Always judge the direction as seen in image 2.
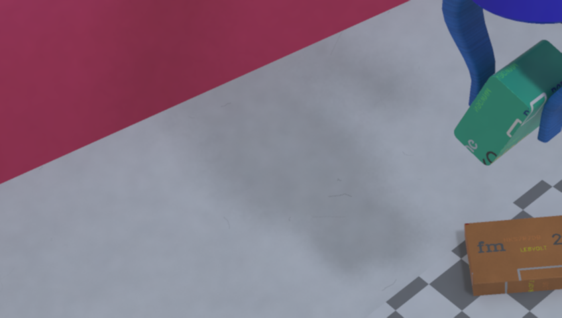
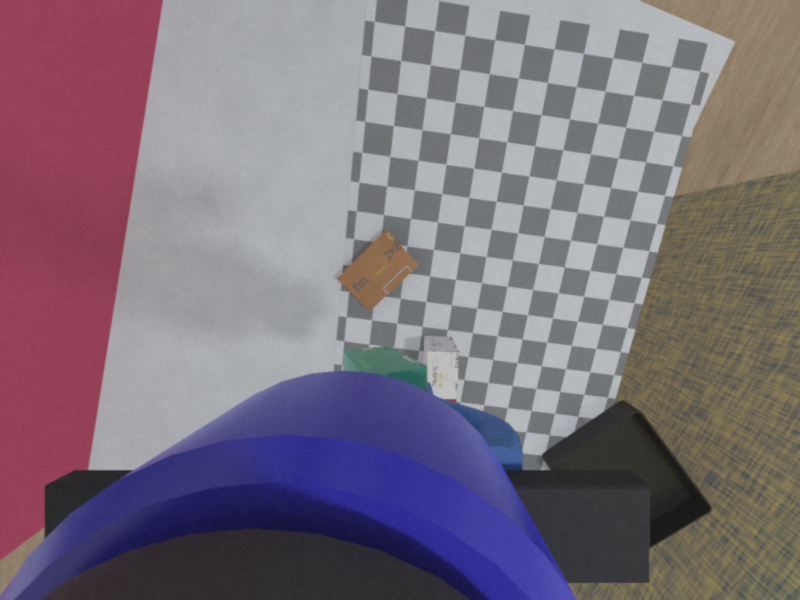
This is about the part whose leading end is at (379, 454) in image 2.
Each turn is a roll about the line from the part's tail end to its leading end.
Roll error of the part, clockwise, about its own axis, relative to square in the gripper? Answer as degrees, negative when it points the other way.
-22
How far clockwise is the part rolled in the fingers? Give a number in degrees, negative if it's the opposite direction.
-22
